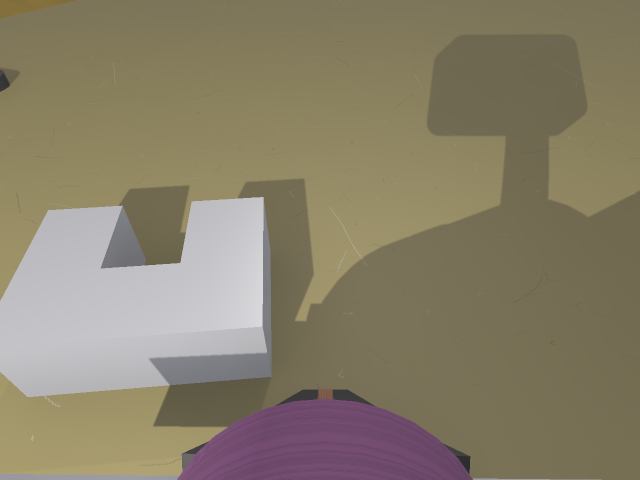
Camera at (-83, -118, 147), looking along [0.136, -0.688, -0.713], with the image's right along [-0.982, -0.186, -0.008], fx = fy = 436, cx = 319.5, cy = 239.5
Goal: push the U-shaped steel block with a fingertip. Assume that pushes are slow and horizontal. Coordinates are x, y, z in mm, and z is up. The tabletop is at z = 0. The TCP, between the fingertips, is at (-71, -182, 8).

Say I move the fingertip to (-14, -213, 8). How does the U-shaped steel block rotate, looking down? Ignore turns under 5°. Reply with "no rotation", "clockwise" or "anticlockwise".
anticlockwise

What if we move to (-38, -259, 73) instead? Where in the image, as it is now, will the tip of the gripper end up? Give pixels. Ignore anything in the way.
(271, 93)

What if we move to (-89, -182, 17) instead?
(381, 394)
